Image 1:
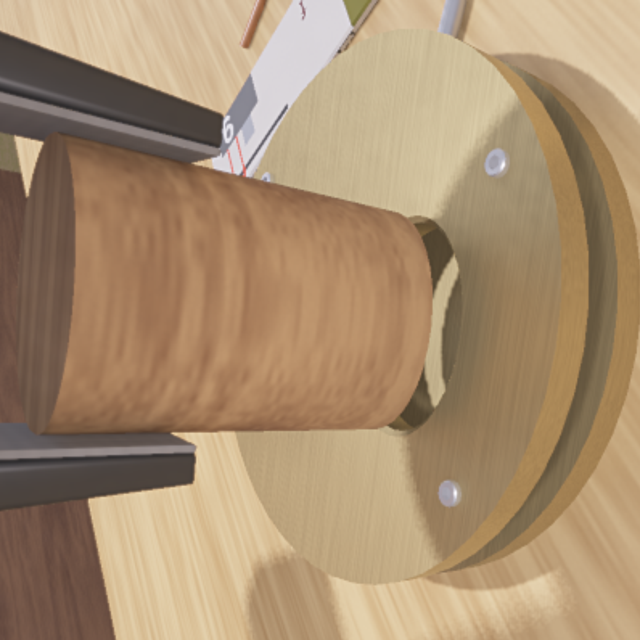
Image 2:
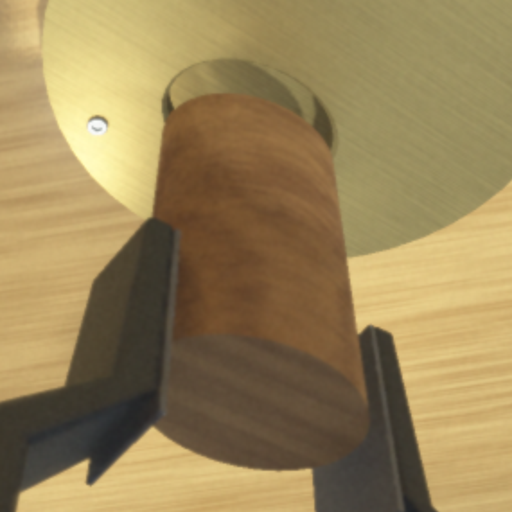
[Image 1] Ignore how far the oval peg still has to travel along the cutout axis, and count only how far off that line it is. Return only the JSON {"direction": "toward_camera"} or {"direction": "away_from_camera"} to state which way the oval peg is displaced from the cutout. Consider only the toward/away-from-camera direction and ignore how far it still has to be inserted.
{"direction": "toward_camera"}

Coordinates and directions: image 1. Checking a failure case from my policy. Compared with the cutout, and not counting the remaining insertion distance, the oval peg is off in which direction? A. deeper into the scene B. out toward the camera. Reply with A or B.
B

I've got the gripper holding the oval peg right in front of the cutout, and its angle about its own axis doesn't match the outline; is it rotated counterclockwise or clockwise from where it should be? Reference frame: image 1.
It's rotated 2° counterclockwise from where it should be.

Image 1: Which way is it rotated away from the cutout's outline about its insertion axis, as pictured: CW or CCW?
CCW

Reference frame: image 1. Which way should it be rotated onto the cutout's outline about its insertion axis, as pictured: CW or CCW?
CW
